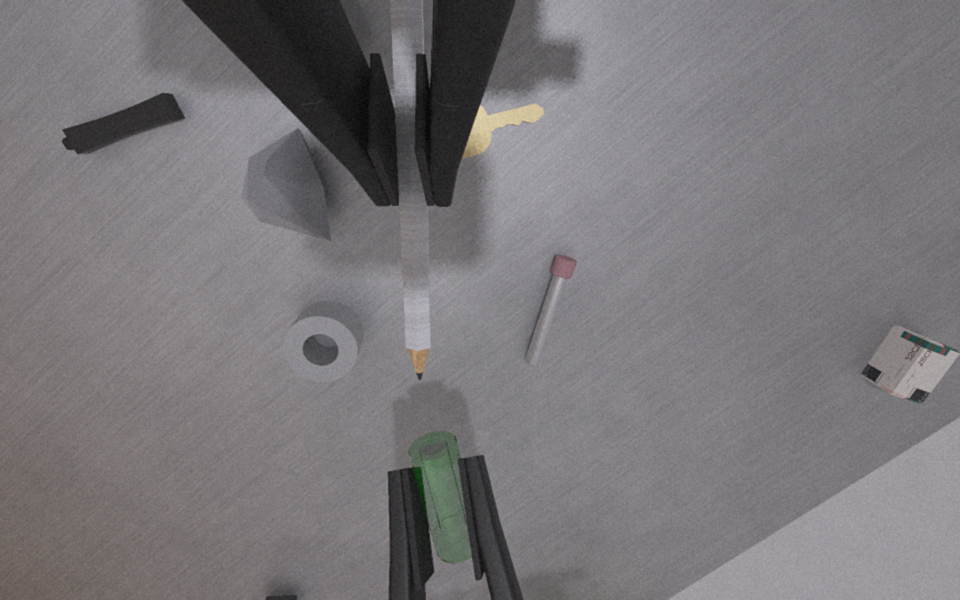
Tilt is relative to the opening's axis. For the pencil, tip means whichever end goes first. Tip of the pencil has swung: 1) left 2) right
1
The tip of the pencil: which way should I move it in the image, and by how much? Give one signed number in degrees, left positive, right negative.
-11°
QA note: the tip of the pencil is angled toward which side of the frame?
Left
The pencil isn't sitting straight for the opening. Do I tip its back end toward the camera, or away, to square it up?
Away
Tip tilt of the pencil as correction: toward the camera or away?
As correction, the tip should be tilted 6° toward the camera.
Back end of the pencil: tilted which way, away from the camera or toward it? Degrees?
Toward the camera, 6°
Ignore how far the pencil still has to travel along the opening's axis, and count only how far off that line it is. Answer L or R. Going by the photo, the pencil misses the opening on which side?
R
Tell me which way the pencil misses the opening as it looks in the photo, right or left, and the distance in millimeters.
Right, 1.3 millimeters
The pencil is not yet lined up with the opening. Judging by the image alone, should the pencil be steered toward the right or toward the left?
Toward the left
